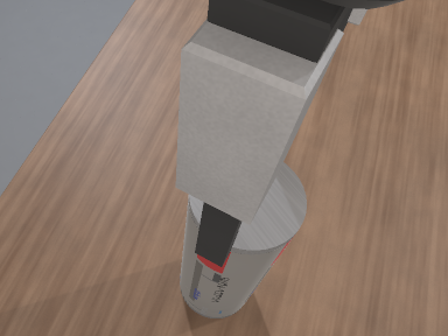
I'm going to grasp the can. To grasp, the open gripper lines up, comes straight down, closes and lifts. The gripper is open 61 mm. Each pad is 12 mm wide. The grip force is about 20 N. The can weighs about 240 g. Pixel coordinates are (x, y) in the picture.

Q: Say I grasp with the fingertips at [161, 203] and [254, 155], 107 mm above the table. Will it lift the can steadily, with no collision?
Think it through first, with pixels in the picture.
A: Way in: clear.
The fingers overlap it by 27 mm from their tips.
They only catch its edge, so the first finger pushes it aside.
Answer: No.
